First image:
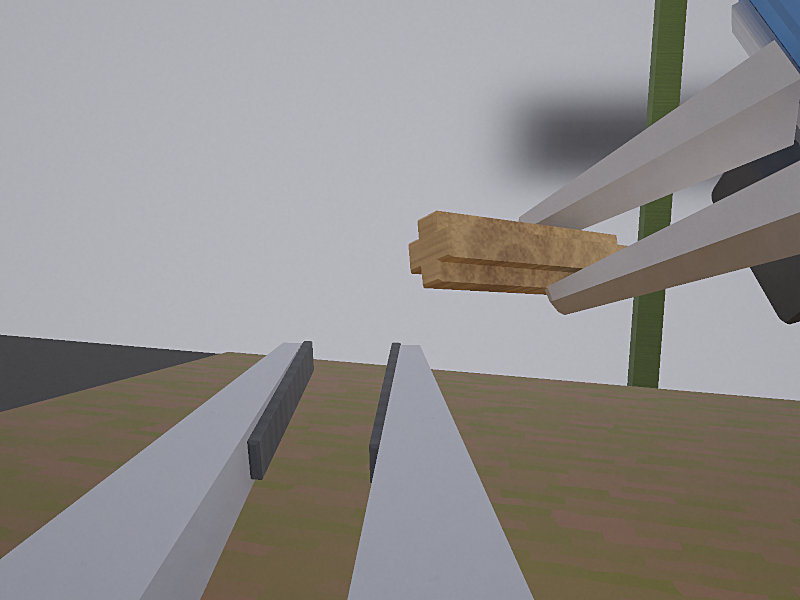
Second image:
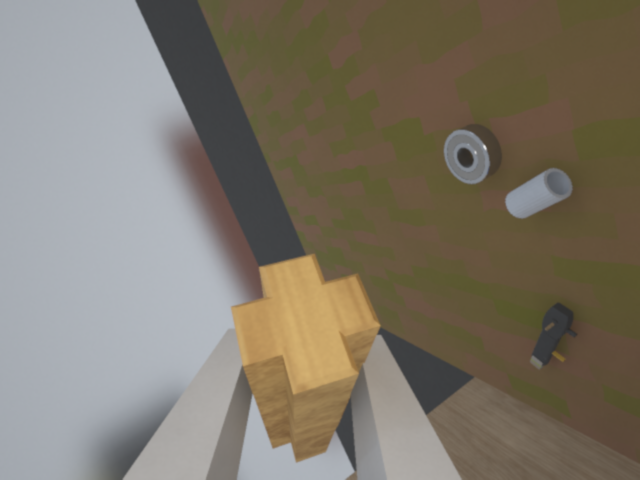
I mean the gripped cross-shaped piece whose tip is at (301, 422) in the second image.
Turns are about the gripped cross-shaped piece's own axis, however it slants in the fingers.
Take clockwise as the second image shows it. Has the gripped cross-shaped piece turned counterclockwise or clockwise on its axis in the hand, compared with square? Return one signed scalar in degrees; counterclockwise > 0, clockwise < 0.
19
